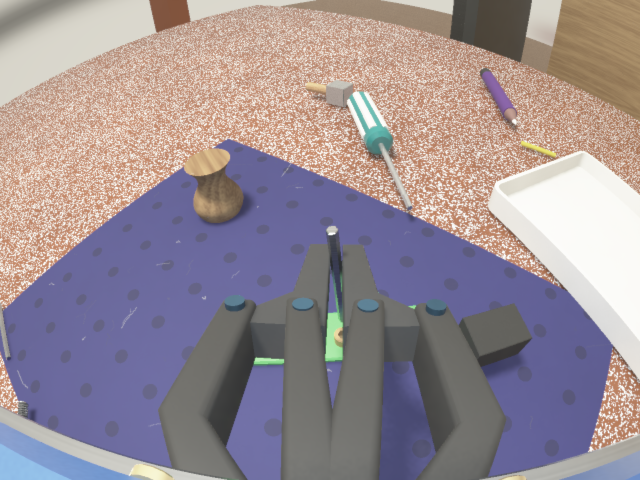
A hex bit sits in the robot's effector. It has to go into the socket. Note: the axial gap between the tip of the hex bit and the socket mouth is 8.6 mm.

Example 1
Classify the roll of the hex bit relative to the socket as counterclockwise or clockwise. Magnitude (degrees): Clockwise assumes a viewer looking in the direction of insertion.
Unclear from this view: probably between 15 degrees clockwise and 15 degrees counterclockwise. A closer look or another angle would help.

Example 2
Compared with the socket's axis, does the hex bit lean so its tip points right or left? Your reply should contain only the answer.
Right

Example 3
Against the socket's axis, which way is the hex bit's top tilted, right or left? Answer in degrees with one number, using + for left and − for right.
4

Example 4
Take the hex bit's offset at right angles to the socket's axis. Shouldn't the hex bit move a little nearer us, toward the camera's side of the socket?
Yes

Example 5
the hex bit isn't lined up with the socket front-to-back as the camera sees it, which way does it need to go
forward, toward the camera
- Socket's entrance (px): [342, 334]
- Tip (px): [342, 319]
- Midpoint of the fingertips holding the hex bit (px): [336, 258]
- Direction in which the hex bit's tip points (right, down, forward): [0.11, 0.67, 0.73]
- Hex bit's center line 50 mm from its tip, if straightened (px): [344, 228]
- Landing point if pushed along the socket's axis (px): [342, 329]
